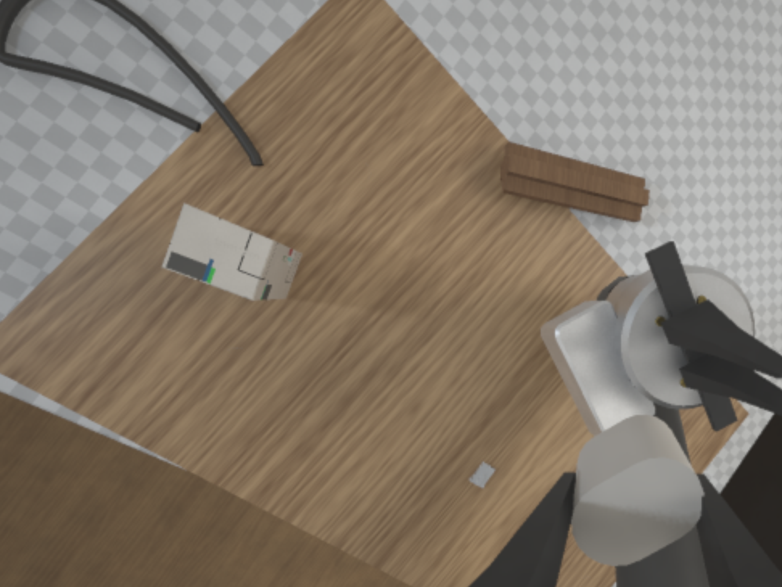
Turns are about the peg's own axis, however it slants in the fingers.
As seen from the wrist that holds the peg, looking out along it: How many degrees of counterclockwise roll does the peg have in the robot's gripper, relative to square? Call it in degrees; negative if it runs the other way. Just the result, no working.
30.2
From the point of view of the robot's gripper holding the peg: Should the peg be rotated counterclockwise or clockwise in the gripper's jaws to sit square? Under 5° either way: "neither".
clockwise
